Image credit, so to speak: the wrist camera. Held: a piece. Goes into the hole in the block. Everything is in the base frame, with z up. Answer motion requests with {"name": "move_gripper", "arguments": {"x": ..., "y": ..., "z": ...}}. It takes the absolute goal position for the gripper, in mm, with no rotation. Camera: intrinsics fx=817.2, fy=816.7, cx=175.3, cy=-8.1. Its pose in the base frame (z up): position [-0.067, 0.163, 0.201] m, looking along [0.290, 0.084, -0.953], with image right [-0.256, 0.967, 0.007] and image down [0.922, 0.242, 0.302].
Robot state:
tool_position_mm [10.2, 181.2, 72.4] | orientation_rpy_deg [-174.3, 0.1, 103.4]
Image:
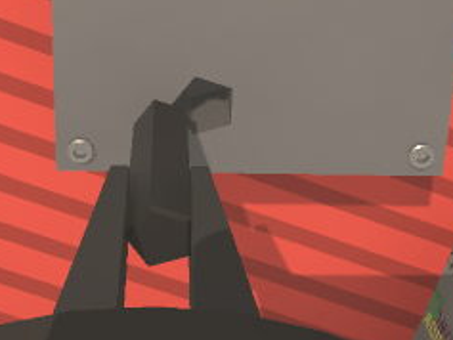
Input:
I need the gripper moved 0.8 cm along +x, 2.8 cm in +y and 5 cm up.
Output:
{"name": "move_gripper", "arguments": {"x": 18.2, "y": 209.2, "z": 122.4}}
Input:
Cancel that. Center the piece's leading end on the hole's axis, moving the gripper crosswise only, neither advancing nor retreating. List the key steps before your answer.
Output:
Now at [10.2, 181.2, 72.4]
Move by [-5.1, 7.9, 0.0]
x: 10.2 - 5.1 = 5.1
y: 181.2 + 7.9 = 189.1
z: 72.4 + 0.0 = 72.4
=> {"name": "move_gripper", "arguments": {"x": 5.1, "y": 189.1, "z": 72.4}}
